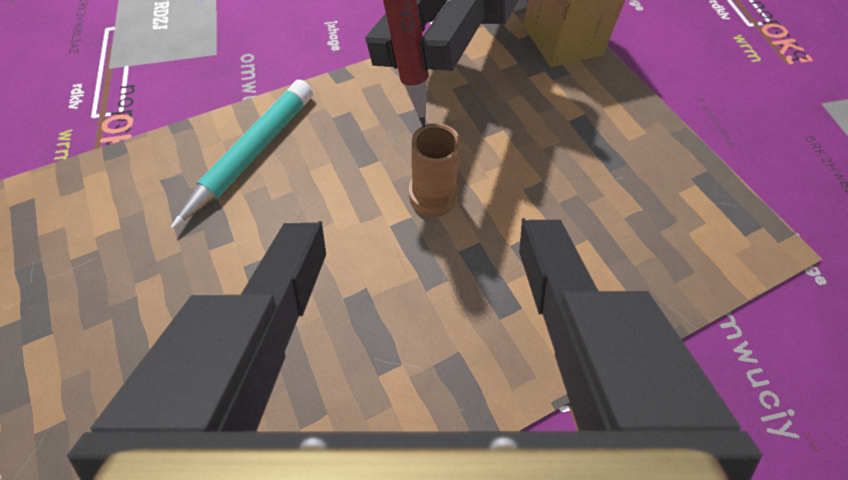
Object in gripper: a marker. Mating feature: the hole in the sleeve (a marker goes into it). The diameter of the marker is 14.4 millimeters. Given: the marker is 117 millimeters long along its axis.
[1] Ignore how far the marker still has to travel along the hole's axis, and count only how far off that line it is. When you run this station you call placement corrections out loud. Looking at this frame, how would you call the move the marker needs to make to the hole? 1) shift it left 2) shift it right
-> 2
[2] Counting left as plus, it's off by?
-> 7 mm
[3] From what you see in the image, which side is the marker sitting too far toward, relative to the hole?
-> The left
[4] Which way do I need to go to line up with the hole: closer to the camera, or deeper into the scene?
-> Closer to the camera.
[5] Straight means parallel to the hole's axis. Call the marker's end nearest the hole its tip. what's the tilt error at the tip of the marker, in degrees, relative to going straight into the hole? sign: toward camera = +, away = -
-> +11°
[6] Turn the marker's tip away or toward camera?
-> away
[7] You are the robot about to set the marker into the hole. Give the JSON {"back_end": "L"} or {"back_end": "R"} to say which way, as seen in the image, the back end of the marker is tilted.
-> {"back_end": "L"}
